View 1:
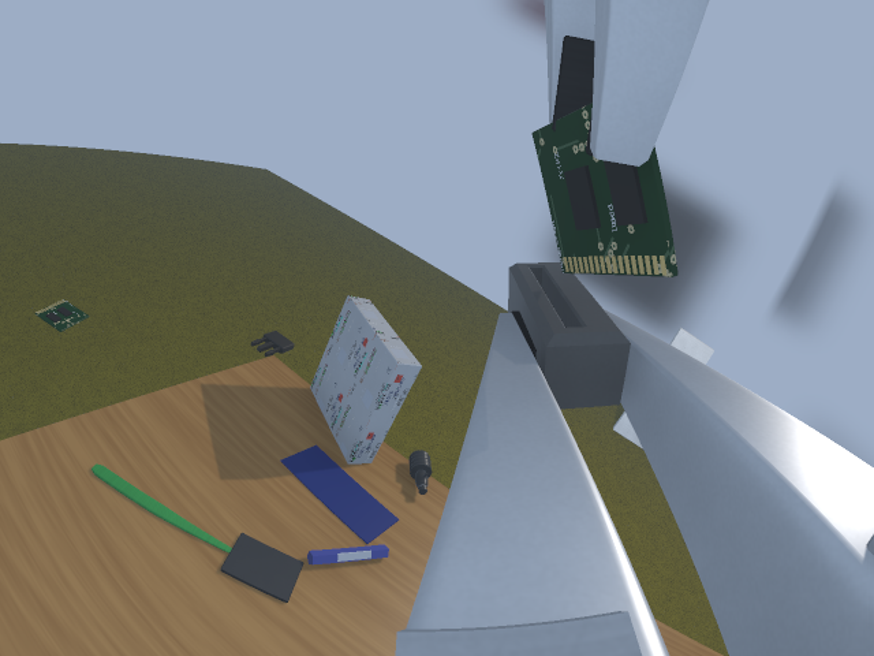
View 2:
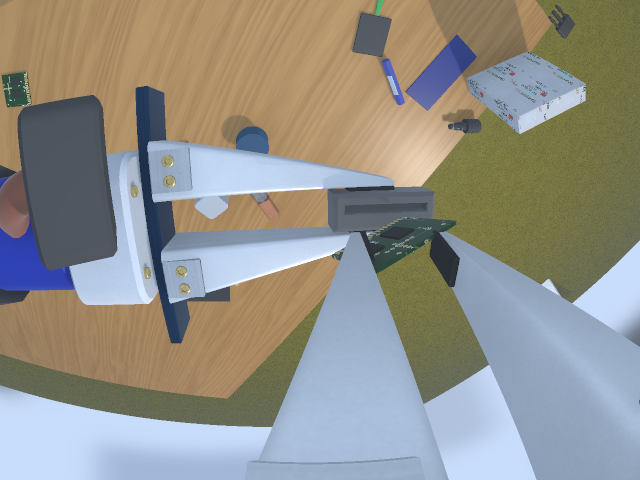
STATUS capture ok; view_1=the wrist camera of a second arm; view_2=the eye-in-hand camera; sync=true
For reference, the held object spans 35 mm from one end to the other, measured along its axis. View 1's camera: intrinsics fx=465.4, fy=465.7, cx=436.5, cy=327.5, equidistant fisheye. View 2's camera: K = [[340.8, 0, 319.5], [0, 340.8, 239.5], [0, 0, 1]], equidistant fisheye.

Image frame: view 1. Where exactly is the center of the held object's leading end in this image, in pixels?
[612, 274]

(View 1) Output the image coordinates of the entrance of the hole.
[552, 290]

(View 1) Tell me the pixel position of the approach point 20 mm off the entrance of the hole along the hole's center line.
[556, 205]

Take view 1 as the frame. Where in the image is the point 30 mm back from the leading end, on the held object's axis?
[583, 132]

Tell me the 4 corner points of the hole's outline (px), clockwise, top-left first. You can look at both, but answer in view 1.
[529, 265], [542, 265], [583, 325], [566, 326]

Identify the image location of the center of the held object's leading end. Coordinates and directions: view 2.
[368, 236]

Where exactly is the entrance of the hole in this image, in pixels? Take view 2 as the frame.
[387, 208]

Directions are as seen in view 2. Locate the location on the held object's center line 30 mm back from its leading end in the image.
[411, 243]

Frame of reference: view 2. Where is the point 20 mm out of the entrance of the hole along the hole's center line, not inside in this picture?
[404, 219]

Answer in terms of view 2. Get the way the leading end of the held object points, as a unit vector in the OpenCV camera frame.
[-0.37, -0.09, 0.93]

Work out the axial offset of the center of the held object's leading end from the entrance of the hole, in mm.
7.6 mm

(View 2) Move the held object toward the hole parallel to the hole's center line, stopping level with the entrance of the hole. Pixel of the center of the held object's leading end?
[363, 231]

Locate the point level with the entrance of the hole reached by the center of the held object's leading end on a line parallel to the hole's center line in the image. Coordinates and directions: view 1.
[609, 308]

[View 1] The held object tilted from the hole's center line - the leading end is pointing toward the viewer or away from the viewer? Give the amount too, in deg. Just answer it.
Toward, 10 deg

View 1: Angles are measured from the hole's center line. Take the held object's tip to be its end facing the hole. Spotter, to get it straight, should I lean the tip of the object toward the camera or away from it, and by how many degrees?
Away from the camera, 10°

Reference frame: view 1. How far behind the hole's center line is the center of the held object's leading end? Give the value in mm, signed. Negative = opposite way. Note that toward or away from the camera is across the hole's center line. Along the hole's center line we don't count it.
-7.2

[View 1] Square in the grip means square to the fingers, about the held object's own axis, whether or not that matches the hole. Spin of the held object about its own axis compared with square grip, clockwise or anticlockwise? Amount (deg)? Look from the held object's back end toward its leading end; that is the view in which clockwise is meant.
Anticlockwise, 23 deg

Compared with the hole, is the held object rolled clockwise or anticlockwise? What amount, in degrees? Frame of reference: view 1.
Anticlockwise, 20 deg

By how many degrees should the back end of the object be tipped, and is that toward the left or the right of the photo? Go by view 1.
15°, toward the right.

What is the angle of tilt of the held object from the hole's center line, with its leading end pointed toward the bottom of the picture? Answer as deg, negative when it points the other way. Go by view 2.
11

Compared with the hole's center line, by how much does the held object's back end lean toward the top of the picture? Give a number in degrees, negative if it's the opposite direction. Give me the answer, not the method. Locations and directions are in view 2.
11

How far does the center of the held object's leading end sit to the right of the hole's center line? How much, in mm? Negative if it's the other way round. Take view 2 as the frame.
-10.7
